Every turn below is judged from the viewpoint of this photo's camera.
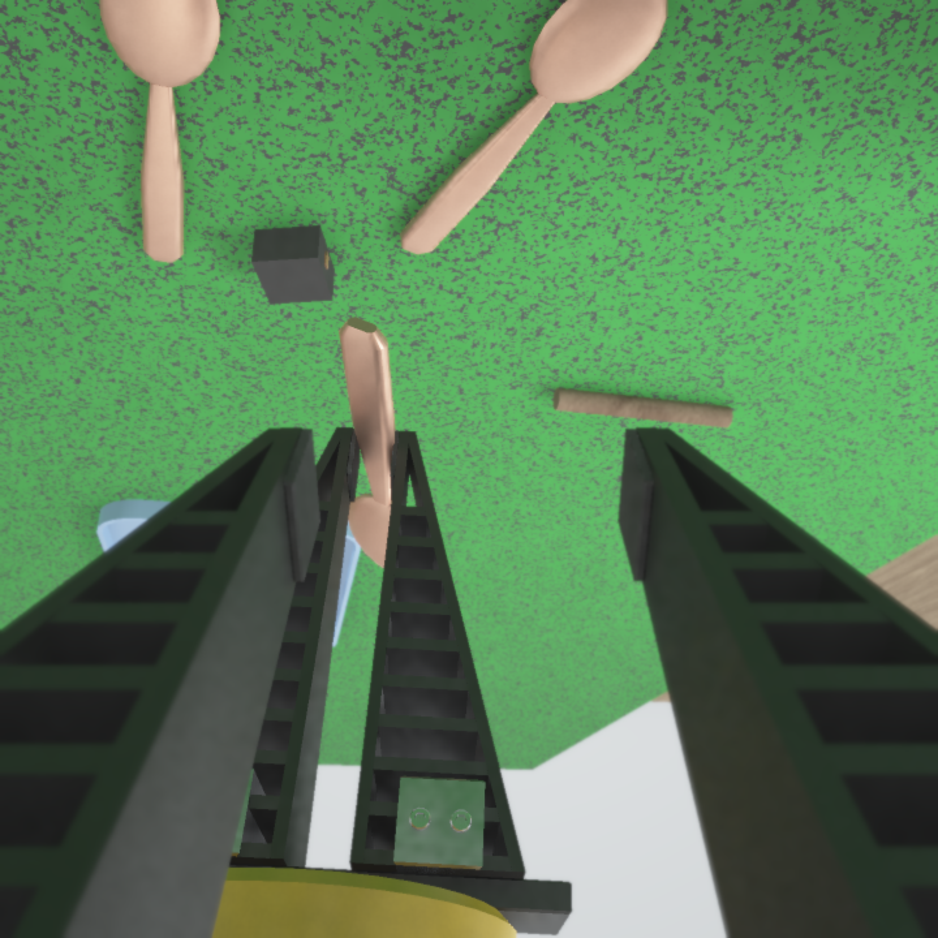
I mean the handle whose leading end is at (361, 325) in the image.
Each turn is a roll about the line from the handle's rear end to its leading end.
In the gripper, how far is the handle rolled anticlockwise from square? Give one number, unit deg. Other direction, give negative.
-24
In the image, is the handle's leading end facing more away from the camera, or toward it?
Toward
